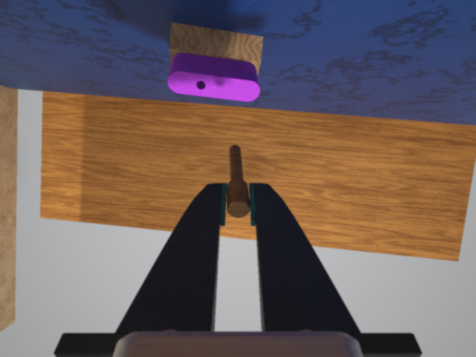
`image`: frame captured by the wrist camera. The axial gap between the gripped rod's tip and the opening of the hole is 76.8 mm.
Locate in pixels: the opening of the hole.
(200, 85)

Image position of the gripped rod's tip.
(234, 149)

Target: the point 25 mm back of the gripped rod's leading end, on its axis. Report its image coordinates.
(236, 172)

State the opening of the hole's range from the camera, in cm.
23.8 cm

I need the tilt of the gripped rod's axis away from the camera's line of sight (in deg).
33

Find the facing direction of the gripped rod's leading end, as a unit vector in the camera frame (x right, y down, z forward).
[-0.04, -0.63, 0.78]

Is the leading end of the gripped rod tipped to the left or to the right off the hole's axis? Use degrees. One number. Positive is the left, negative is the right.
-1

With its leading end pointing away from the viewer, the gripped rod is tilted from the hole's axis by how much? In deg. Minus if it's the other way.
10

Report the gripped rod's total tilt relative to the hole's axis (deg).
10
